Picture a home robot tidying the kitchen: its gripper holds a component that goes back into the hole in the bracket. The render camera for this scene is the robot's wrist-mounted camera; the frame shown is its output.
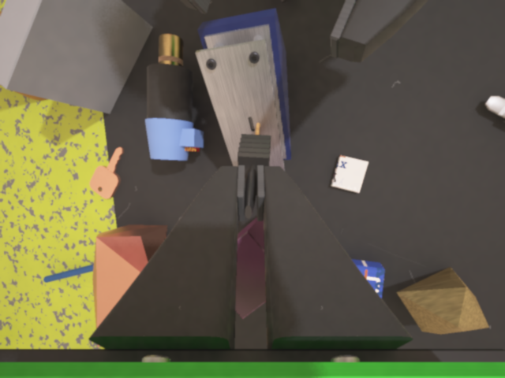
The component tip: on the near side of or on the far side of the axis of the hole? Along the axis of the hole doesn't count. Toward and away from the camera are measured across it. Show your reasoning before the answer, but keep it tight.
Tip at (258, 129), hole at (251, 124)
Gap along the axis ≈ 0.4 mm
Pushed straight in, it lands at (258, 129)
Its miss has a component of 3.7 px to the far side
Scale that way ≈ 1.61 px/mm
Offset = 3.7 / 1.61 = 2.3 mm
Answer: Far side

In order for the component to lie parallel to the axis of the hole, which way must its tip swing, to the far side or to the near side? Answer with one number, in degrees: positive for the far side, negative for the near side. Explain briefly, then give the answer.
If it were straight, the component would be seen about 37° from end-on
It's seen about 33° from end-on
Its rear end leans 37 - 33 = 4° to the near side, so its tip points to the far side
Answer: -4

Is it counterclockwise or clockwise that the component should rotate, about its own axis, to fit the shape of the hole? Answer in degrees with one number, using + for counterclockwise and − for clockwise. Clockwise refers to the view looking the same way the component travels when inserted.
11

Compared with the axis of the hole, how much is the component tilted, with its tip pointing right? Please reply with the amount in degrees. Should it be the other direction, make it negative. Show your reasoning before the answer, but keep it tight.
Tip at (258, 129)
50 mm back along its center line: (249, 201)
If it were straight, that would be at (245, 206)
The difference has a component of 2.9 px right
At about 2.57 px/mm, that's 2.9 / 2.57 = 1.1 mm
Its rear end leans asin(1.1 / 50) = 1° that way, so its tip points left
Answer: -1

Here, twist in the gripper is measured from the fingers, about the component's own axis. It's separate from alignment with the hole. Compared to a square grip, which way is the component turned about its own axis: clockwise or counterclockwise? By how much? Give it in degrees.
0°

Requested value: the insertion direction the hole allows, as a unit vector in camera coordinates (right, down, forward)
[0.12, -0.75, 0.65]

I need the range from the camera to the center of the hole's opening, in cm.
14.1 cm

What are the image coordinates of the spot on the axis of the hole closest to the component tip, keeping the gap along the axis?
(251, 124)

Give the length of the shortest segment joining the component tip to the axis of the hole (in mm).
4.4
